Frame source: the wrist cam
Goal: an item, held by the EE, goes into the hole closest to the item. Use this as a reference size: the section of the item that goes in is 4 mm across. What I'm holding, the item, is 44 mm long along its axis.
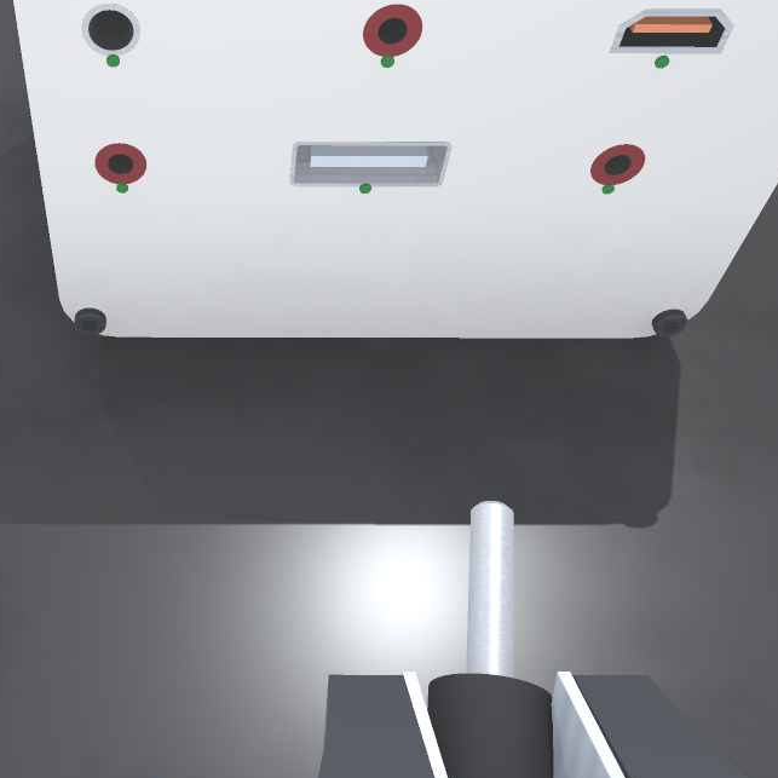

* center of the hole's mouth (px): [392, 31]
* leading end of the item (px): [492, 507]
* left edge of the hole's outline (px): [378, 35]
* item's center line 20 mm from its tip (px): [489, 716]
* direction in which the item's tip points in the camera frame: [0.18, -0.83, 0.54]
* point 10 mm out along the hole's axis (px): [401, 71]
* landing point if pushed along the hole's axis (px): [391, 45]
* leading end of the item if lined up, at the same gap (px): [496, 494]
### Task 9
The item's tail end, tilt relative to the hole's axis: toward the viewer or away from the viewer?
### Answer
away
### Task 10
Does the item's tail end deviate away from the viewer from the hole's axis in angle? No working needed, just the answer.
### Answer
yes
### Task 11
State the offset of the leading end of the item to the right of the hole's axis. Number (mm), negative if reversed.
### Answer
-0.6
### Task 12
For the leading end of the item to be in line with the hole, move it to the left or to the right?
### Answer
right
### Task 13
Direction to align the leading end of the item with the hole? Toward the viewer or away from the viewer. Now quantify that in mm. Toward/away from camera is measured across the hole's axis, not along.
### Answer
toward, 2.4 mm
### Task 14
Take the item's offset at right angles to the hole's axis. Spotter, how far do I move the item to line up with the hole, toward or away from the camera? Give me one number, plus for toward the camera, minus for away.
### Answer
+2.4 mm
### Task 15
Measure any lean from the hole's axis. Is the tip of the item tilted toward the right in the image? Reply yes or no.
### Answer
yes
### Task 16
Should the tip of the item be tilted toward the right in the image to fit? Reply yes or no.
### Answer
no
